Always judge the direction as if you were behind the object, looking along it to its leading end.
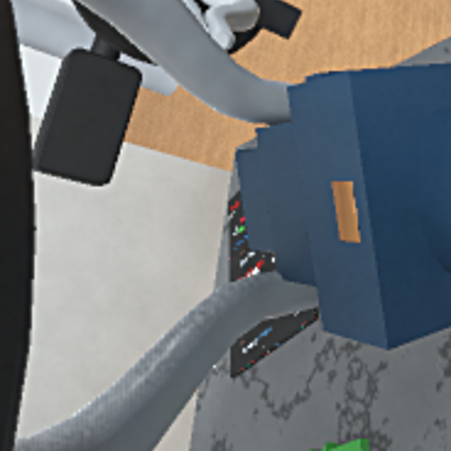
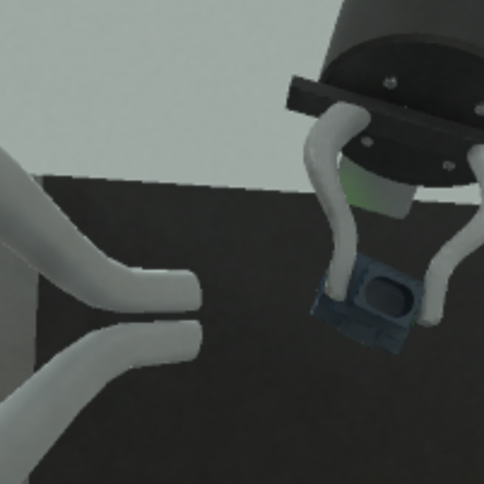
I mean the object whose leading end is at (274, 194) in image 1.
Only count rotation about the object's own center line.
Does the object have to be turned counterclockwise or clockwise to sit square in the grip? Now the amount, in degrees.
clockwise, 9°
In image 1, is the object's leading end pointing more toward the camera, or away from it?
away
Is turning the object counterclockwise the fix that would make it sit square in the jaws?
no
